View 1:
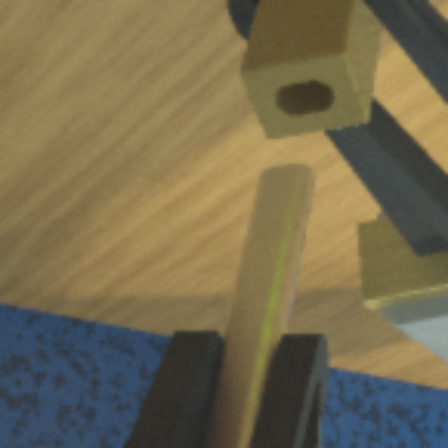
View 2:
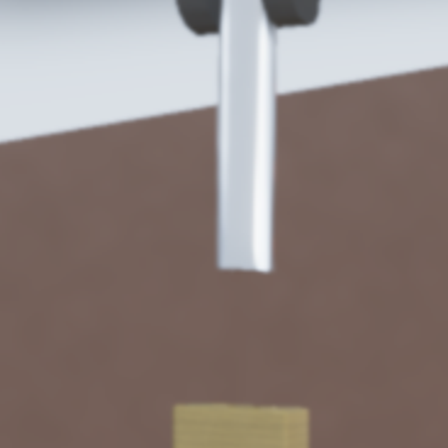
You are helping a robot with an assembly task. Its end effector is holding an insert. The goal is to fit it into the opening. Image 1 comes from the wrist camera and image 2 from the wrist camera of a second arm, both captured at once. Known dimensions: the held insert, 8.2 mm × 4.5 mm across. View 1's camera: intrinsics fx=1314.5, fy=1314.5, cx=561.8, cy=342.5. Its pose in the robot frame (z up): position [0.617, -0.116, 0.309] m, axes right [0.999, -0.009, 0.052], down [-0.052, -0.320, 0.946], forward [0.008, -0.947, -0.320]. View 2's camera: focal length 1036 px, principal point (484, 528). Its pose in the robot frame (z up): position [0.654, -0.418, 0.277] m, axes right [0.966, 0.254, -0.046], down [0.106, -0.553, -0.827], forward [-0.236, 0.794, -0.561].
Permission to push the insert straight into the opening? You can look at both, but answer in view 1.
Yes. It's lined up and straight, so guide it straight in.

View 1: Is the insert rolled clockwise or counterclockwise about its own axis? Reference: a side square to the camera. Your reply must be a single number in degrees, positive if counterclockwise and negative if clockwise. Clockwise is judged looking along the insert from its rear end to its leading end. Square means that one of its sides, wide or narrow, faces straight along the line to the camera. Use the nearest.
+29

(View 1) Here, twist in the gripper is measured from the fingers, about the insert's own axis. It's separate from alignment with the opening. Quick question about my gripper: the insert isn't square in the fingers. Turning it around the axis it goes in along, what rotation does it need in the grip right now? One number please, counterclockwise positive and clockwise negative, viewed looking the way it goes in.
-13°
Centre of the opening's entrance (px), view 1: (304, 98)
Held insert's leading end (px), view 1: (287, 177)
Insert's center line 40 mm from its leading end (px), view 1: (244, 382)
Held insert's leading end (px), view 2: (245, 270)
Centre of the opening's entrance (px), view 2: (243, 406)
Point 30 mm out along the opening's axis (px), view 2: (245, 197)
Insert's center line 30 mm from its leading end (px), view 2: (247, 52)
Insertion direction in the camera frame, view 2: [-0.05, 0.99, 0.14]
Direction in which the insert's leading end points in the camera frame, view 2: [-0.05, 0.99, 0.14]
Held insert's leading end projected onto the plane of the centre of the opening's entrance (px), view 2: (243, 406)
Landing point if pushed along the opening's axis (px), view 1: (304, 98)
